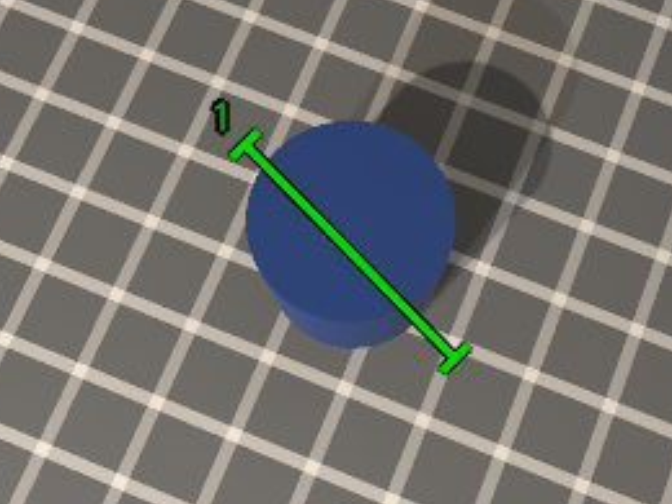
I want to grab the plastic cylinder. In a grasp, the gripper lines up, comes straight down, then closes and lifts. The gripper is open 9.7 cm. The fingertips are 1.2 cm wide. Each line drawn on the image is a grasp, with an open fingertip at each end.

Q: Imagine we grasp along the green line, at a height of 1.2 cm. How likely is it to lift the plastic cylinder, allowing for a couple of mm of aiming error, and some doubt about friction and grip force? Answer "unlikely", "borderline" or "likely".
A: likely
